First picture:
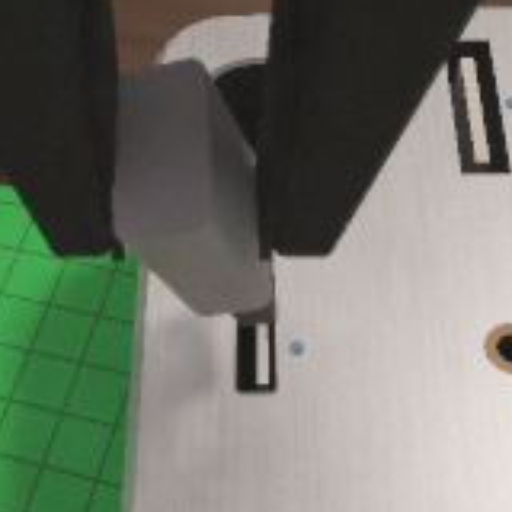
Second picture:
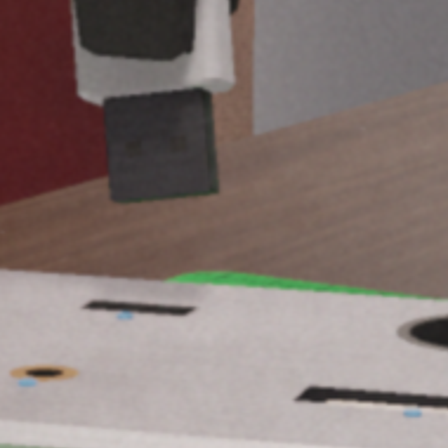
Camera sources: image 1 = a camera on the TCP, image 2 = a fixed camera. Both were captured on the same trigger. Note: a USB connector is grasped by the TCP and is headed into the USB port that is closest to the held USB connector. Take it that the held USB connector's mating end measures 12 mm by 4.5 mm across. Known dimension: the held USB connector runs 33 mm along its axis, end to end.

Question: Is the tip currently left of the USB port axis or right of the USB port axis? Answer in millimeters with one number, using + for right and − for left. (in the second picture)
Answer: 2.9
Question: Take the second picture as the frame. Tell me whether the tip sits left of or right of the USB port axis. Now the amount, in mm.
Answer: right, 2.9 mm
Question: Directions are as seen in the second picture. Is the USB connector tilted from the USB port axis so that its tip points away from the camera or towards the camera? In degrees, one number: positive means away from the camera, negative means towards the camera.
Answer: -17
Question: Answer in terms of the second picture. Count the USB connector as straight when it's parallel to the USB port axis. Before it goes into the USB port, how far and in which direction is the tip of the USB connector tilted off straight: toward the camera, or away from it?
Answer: 17° toward the camera
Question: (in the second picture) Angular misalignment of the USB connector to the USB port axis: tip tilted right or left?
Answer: right
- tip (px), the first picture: (256, 279)
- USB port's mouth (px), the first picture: (256, 348)
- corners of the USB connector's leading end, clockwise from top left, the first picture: (236, 237), (271, 231), (278, 323), (241, 328)
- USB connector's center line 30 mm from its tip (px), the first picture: (173, 166)
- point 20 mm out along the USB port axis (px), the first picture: (255, 272)
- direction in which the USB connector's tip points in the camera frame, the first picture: [0.32, 0.30, 0.90]
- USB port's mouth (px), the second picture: (139, 308)
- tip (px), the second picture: (164, 197)
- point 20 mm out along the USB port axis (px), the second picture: (139, 137)
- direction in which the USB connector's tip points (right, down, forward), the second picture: [0.08, 0.99, -0.10]
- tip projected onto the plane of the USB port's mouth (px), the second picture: (164, 310)
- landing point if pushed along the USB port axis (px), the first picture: (257, 328)
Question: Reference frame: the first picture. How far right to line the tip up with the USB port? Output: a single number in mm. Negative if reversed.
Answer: -0.1
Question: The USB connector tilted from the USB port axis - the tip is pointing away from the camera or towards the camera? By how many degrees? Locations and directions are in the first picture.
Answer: away, 9 degrees
